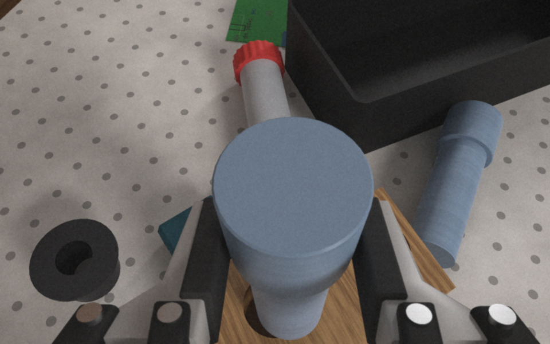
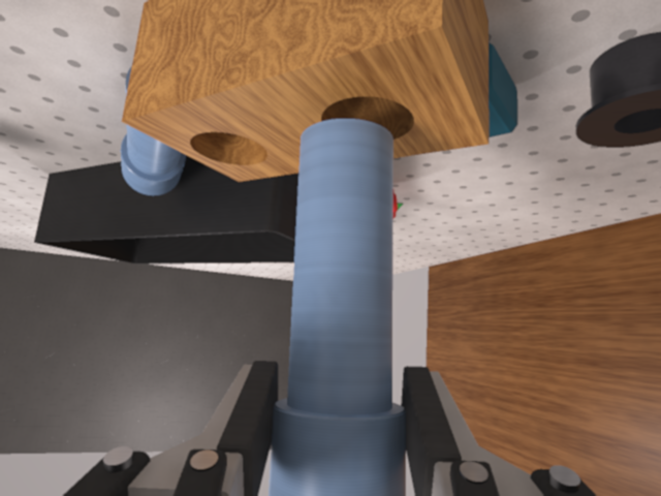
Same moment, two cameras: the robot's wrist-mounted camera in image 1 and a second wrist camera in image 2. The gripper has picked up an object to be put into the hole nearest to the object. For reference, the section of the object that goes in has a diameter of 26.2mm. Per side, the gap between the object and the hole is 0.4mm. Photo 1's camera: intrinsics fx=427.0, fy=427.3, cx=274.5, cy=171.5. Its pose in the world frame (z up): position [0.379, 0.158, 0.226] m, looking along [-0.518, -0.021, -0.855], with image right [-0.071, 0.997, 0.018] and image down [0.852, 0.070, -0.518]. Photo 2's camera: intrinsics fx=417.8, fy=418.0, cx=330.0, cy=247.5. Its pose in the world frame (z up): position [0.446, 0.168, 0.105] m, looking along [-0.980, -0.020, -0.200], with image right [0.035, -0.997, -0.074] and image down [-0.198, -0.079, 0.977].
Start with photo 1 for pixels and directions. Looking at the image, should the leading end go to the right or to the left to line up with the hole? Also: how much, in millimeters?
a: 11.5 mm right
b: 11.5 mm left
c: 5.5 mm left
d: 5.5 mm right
c
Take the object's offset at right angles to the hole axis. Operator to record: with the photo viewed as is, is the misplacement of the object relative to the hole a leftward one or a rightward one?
Rightward
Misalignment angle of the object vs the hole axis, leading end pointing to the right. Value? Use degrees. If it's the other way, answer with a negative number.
2
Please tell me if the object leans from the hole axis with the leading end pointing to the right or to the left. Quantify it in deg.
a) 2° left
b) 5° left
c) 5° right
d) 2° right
d
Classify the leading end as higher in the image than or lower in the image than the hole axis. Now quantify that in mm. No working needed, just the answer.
2.4 mm lower
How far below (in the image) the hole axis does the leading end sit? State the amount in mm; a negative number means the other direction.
2.4
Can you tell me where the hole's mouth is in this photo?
(275, 304)
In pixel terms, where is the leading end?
(289, 305)
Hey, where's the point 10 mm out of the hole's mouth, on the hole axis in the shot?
(275, 297)
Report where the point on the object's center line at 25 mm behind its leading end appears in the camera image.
(289, 287)
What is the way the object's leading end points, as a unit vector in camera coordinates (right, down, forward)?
[0.02, 0.52, 0.85]
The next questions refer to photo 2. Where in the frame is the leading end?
(346, 141)
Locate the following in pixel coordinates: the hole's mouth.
(367, 122)
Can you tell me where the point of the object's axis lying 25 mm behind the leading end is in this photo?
(344, 227)
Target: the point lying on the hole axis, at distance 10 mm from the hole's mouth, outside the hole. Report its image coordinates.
(365, 154)
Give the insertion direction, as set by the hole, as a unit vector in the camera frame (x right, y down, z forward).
[0.07, -0.98, 0.20]
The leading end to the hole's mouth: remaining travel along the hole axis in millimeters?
7.6 mm
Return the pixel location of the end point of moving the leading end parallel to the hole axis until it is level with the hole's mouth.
(348, 117)
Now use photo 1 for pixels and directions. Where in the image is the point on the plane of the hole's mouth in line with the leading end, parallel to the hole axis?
(288, 310)
